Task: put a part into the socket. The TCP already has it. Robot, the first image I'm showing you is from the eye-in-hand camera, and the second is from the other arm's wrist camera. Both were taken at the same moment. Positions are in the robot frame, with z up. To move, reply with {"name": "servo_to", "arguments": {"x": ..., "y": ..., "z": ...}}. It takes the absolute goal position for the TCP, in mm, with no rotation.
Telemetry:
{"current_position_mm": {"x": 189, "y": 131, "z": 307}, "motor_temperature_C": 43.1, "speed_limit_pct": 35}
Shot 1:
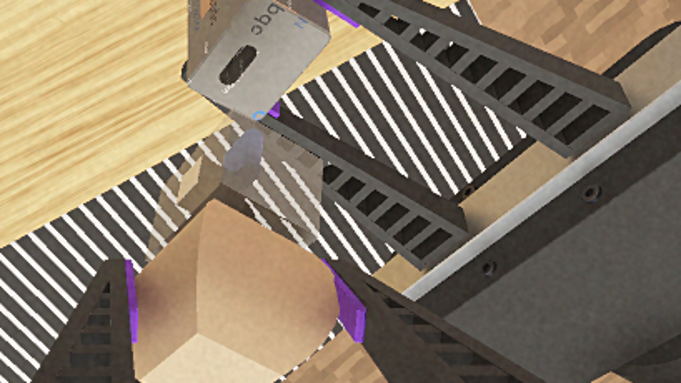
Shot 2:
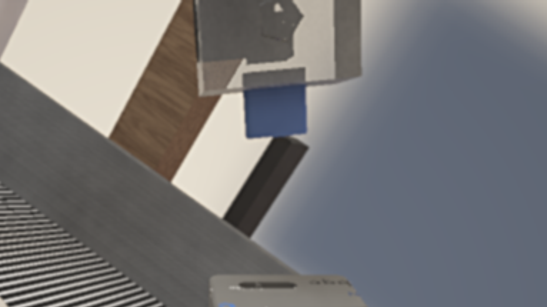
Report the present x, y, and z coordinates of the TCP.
{"x": 189, "y": 131, "z": 307}
